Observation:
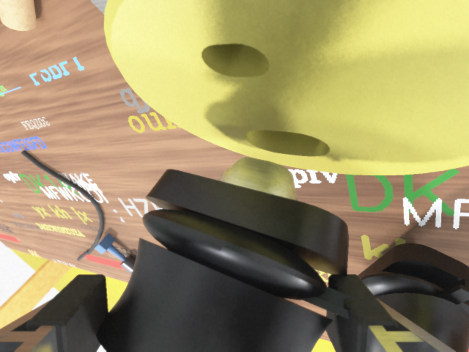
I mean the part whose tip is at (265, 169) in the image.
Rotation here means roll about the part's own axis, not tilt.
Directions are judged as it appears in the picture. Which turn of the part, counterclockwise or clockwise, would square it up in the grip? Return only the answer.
Clockwise
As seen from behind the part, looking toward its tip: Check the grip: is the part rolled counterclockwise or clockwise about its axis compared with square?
Counterclockwise
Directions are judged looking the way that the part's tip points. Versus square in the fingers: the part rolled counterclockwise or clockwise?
Counterclockwise
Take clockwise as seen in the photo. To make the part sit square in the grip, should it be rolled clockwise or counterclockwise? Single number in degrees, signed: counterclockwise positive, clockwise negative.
-22
